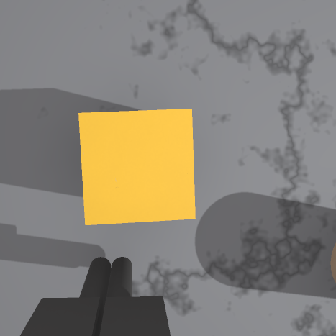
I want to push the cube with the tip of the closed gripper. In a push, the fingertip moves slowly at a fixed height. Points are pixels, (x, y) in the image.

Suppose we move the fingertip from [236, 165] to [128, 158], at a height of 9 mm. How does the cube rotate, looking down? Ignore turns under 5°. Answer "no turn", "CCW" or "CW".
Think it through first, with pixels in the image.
In the image, it goes mostly left.
The center of mass is at [137, 162].
The push's line passes through the center of mass.
Pushing left, through the center of mass, slides it with almost no turn.
Answer: no turn
